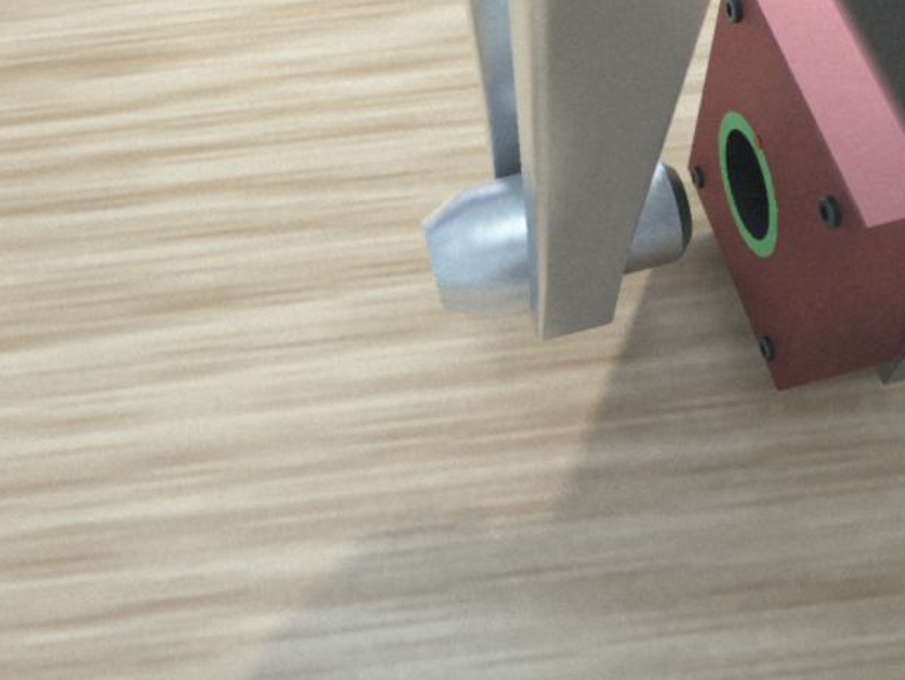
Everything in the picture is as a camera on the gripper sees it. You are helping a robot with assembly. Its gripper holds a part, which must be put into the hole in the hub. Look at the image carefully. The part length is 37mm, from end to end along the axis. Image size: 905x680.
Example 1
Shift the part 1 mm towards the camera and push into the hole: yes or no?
Yes. It's already straight, so go ahead.
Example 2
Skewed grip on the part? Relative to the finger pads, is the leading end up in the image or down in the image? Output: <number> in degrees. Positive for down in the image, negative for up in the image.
0
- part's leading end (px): [679, 204]
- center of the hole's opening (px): [746, 184]
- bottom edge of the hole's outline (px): [760, 240]
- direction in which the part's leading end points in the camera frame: [0.97, -0.24, 0.10]
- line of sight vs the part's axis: 75°
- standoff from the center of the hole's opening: 10 mm
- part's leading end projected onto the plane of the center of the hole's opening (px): [745, 187]
